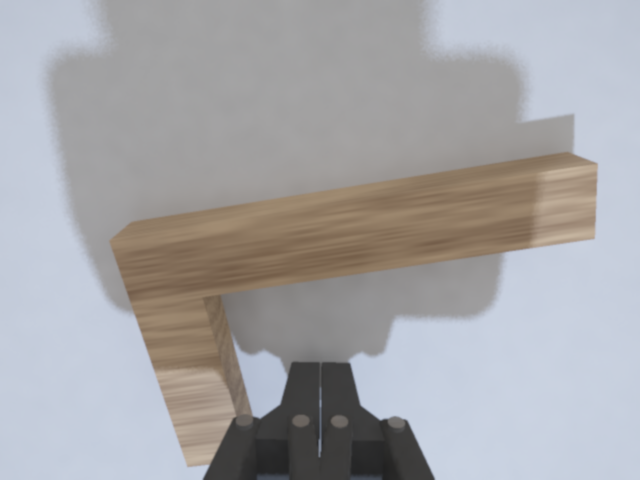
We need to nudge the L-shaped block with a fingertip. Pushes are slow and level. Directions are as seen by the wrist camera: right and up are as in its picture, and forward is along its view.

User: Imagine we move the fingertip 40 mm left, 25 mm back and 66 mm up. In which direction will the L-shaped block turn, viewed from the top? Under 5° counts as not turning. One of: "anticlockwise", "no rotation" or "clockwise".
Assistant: clockwise

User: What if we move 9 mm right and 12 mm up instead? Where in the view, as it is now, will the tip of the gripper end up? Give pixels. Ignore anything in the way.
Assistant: (348, 351)

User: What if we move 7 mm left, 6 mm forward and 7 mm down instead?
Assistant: (300, 401)

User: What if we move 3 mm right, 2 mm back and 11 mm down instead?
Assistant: (330, 421)
